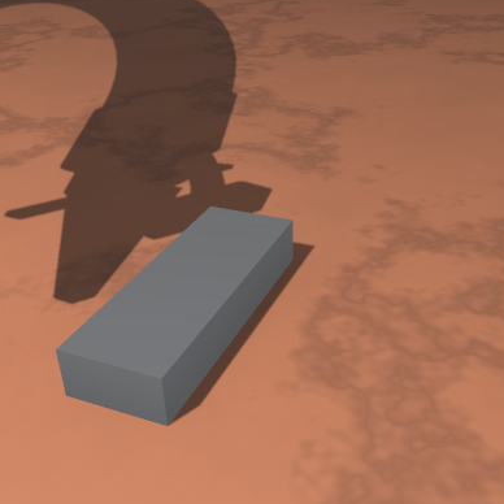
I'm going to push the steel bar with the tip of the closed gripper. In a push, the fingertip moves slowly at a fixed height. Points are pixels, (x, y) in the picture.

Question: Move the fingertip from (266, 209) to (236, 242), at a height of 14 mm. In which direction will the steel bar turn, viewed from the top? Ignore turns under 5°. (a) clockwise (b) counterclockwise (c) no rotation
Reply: c
